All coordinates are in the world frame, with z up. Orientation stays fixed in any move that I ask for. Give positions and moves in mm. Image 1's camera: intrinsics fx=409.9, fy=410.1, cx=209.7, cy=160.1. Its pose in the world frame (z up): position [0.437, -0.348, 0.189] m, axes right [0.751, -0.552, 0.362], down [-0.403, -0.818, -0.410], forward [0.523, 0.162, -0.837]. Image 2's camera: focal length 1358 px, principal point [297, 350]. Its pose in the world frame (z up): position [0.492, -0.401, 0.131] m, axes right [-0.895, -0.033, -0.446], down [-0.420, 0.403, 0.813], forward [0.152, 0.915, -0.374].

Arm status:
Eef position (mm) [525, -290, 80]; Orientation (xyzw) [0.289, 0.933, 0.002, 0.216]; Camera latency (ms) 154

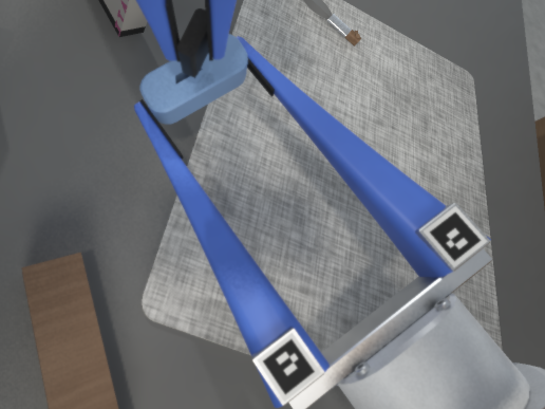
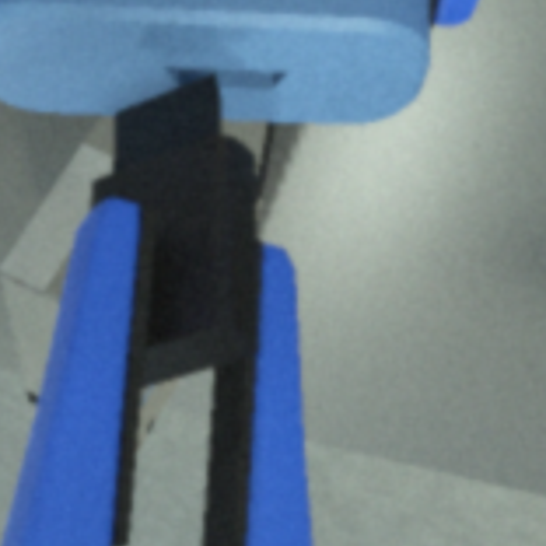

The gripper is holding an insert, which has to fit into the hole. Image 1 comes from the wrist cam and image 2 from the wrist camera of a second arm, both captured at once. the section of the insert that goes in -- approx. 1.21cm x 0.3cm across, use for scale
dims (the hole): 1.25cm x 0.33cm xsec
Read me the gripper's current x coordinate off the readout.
525
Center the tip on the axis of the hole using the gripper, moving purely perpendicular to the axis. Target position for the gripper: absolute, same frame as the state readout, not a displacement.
[520, -290, 78]
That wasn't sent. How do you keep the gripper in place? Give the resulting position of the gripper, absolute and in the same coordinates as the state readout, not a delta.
[525, -290, 80]
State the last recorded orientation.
[0.289, 0.933, 0.002, 0.216]
